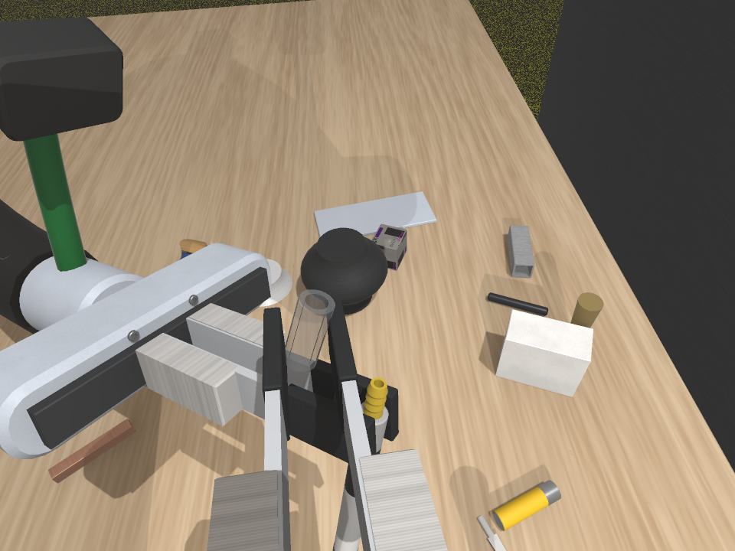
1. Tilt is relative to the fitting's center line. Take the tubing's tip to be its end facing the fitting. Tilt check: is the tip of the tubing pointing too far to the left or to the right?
left

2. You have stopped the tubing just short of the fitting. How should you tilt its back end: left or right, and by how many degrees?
Left, 9°

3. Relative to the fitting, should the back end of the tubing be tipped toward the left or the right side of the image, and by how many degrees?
Toward the left side, 9 degrees

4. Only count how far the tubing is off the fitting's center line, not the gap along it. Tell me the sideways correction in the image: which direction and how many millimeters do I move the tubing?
Right, 29 mm

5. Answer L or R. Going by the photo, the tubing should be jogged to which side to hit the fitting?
R

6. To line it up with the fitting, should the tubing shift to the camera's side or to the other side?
the camera's side

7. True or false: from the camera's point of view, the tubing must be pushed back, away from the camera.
False

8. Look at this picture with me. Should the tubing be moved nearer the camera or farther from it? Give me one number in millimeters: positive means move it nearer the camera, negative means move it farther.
+5 mm
